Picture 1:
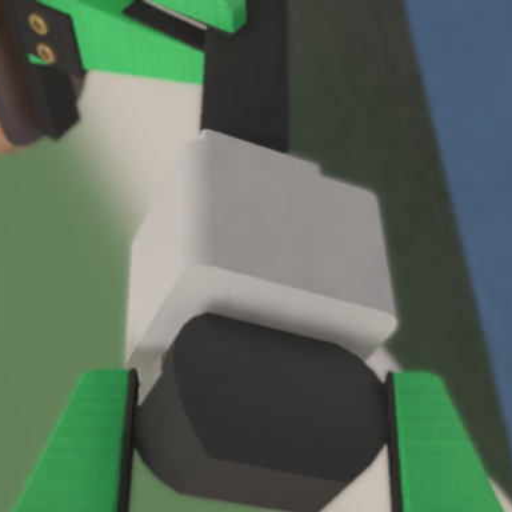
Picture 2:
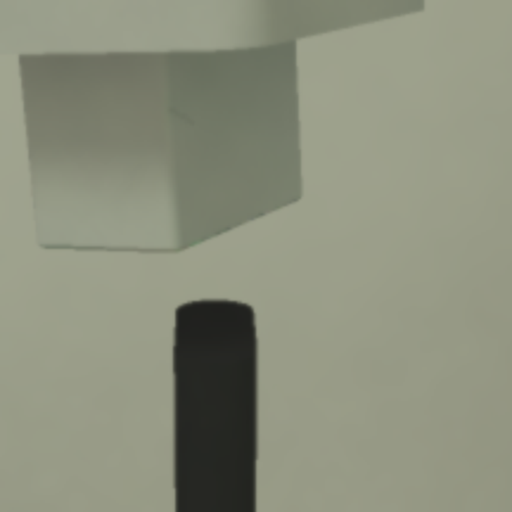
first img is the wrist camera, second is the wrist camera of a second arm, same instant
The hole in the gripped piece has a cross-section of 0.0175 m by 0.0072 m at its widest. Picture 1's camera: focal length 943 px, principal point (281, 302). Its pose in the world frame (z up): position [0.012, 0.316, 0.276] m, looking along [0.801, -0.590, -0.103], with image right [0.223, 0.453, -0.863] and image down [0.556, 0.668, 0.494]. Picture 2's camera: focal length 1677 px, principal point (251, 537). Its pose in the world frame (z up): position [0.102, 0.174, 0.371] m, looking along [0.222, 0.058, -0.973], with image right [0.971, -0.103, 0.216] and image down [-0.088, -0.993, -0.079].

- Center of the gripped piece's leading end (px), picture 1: (249, 168)
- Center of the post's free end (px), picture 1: (243, 147)
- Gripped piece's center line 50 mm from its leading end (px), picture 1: (261, 423)
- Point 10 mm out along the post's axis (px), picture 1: (242, 190)
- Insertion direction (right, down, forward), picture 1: [0.00, -0.82, 0.57]
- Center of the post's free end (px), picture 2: (215, 329)
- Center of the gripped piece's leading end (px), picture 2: (177, 222)
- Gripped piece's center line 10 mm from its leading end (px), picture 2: (167, 79)
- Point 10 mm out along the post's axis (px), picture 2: (215, 193)
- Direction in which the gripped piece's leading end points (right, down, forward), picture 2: [0.05, 0.93, 0.35]
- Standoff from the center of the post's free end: 7.6 mm
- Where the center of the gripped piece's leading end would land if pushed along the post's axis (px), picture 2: (178, 324)
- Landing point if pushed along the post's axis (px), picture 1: (250, 136)
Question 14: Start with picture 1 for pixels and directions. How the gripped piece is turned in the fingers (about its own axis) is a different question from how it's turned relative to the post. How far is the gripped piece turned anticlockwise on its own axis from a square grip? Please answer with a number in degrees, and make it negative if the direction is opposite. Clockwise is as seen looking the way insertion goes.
-24
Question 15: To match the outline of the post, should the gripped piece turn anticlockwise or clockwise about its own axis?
Anticlockwise
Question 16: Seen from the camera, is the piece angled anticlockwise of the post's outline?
No
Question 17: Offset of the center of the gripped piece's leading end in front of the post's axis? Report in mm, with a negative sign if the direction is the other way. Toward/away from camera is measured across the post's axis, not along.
+2.8
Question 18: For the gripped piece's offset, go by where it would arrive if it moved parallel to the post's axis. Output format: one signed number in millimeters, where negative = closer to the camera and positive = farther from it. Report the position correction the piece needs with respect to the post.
2.8
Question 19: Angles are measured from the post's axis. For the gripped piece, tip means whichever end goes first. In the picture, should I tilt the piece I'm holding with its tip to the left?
No
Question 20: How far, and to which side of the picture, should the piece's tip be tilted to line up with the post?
3° to the right
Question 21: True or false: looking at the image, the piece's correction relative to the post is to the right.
False
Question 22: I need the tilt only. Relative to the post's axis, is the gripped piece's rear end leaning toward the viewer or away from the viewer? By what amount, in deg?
Toward, 4°
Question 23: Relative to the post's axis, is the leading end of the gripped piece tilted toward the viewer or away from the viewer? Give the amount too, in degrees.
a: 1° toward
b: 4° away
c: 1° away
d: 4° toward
b
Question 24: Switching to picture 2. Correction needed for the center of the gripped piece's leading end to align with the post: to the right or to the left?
Right
